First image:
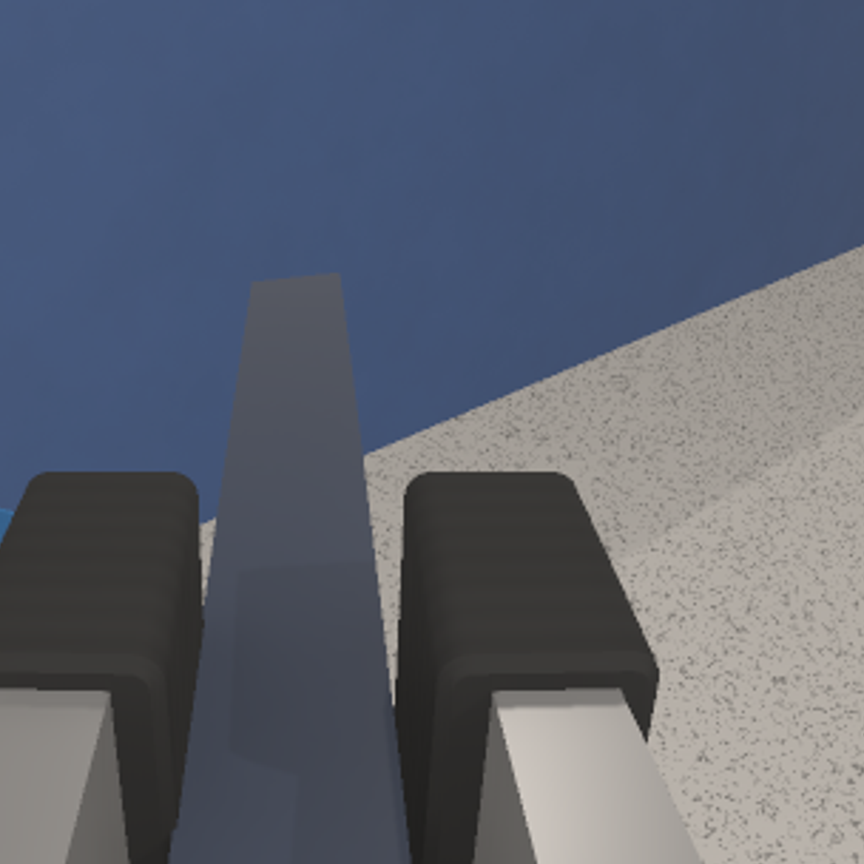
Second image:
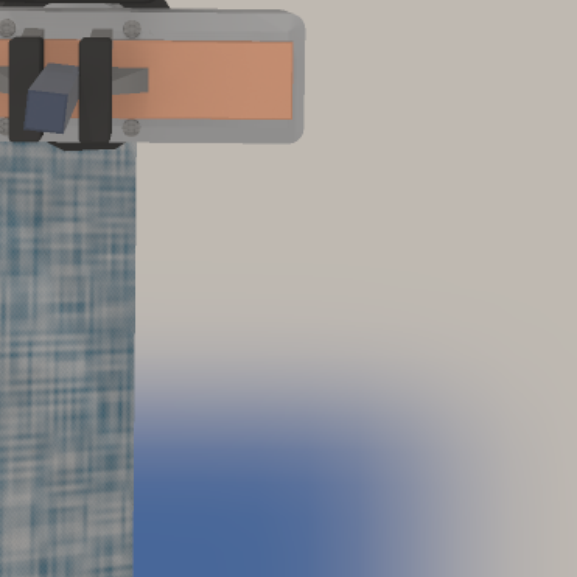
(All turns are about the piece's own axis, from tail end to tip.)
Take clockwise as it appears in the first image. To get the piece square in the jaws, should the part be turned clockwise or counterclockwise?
clockwise
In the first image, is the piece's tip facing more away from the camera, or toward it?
away
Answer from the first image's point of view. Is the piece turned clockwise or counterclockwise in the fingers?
counterclockwise
